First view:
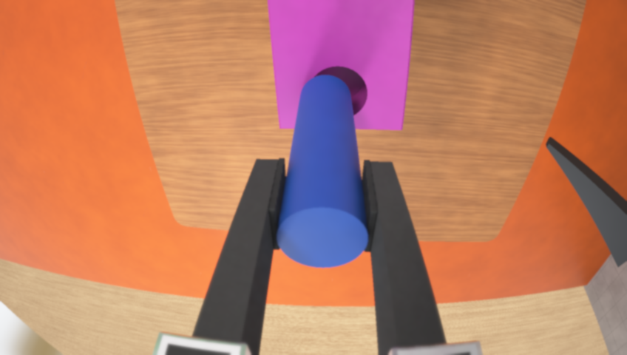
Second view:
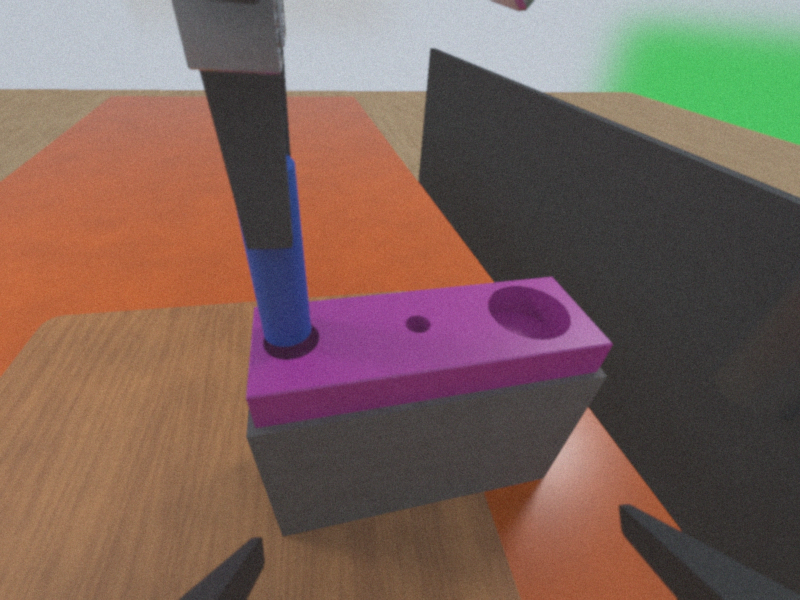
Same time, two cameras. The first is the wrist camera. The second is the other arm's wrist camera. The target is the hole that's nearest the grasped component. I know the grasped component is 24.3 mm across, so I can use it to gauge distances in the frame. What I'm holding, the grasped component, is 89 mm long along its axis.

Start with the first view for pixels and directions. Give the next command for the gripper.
Shift the grasped component 5.8 mm to the right and 2.1 mm nearer to the camera. Then push it straight in.

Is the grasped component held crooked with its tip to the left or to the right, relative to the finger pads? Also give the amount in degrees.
0 degrees
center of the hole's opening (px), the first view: [337, 93]
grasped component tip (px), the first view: [325, 98]
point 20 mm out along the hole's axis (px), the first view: [337, 113]
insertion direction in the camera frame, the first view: [0.07, -0.63, 0.77]
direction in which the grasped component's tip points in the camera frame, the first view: [0.04, -0.62, 0.79]
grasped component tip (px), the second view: [287, 329]
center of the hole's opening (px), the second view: [291, 339]
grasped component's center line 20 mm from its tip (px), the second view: [283, 300]
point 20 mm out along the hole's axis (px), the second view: [286, 310]
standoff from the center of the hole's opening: 1.7 mm
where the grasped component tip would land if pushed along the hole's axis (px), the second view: [288, 331]
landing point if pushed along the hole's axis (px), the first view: [325, 96]

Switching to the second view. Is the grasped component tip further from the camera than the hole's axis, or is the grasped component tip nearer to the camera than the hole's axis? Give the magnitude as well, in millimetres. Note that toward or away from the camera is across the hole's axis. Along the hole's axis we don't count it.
6.1 mm further

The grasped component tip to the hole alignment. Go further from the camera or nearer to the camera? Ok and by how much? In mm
6.1 mm nearer
